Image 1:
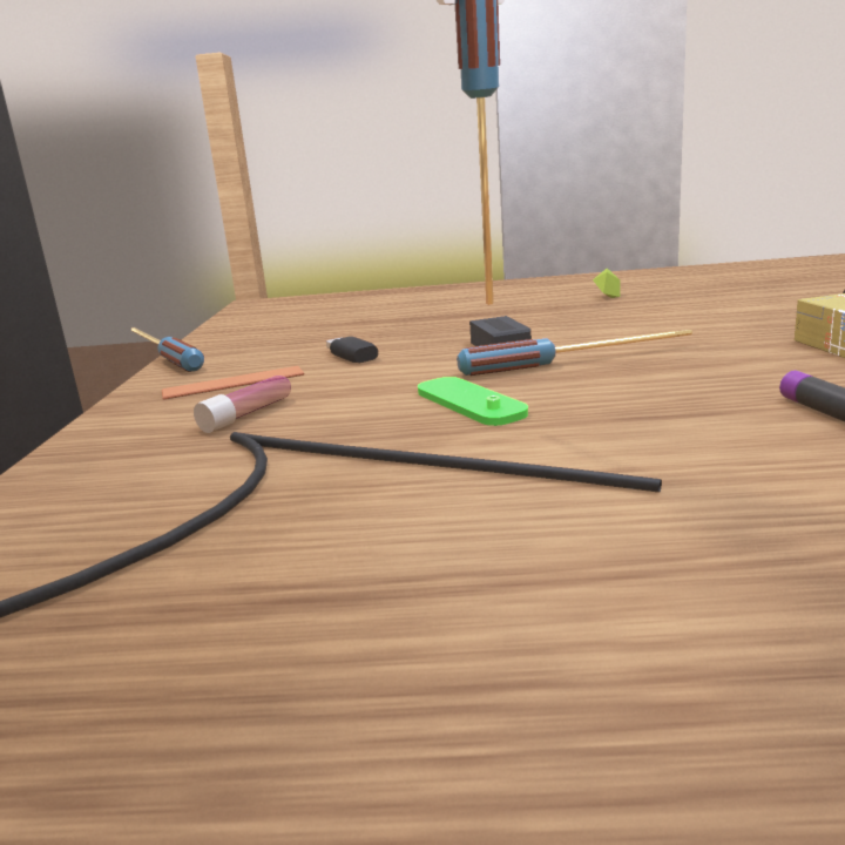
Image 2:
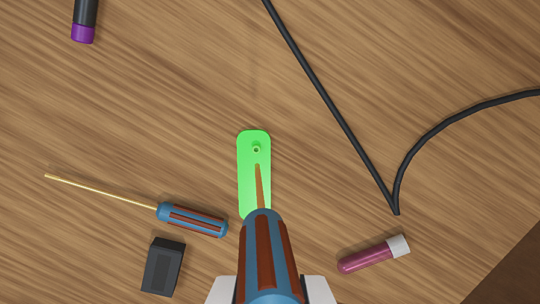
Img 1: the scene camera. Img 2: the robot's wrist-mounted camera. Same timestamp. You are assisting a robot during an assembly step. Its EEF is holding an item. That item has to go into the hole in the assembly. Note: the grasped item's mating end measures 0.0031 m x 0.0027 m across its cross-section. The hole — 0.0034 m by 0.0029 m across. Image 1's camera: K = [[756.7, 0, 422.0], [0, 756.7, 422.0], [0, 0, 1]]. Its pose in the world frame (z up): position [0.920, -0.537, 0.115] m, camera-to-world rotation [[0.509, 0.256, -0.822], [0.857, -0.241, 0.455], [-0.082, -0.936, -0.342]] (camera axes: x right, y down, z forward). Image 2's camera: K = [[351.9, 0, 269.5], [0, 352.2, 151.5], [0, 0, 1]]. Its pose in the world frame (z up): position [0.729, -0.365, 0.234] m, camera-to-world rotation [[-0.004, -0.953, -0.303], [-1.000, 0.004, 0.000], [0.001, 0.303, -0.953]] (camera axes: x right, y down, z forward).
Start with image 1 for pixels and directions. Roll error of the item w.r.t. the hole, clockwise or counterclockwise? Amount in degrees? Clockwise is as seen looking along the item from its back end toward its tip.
Can't tell exactly from this view: probably between 29° clockwise and 23° counterclockwise. I'd look again from closer, or from another side.
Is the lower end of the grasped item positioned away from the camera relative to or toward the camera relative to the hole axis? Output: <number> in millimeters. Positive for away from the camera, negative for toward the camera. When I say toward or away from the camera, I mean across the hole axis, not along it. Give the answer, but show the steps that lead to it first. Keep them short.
Image 1: tip at [489, 303], hole at [493, 397]
Image 2: tip at [257, 165], hole at [256, 149]
Let g be the gap along the axis, d the offset away from image 1's camera, and s the offset to the right in image 1
s ≈ 0.7 mm
In image 1 it looks 38.9 mm out along the axis: 0.95 g + 0.32 d = 38.9
In image 2 it looks 8.5 mm out along the axis: 0.3 g + 0.85 d - 0.44 s = 8.5
Solving: g = 42.5 mm, d = -4.6 mm
So: -4.6
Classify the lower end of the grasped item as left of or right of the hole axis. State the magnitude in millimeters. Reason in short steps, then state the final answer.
Tip at [489, 303], hole at [493, 397]
Gap along the axis ≈ 42.5 mm
Pushed straight in, it lands at [494, 400]
Its miss has a component of 1.6 px right
Scale that way ≈ 2.3 px/mm
Offset = 1.6 / 2.3 = 0.7 mm
So: right, 0.7 mm
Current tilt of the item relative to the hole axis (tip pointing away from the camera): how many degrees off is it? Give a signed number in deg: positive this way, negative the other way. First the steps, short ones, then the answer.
If it were straight, the item would be seen about 78° from end-on
It's seen about 72° from end-on
Its back end leans 78 - 72 = 6° toward the camera, so its tip points away from the camera
So: 6
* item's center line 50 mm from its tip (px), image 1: [484, 179]
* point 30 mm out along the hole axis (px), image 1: [489, 330]
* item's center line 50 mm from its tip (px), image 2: [260, 195]
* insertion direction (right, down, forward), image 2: [0.00, -0.30, 0.95]
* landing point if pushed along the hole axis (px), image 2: [259, 143]
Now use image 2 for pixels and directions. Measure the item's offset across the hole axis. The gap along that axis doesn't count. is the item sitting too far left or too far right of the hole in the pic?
too far right
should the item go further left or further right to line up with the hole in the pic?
further left
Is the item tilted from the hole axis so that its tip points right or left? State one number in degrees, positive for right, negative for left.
-3
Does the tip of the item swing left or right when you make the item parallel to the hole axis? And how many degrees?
right, 3°
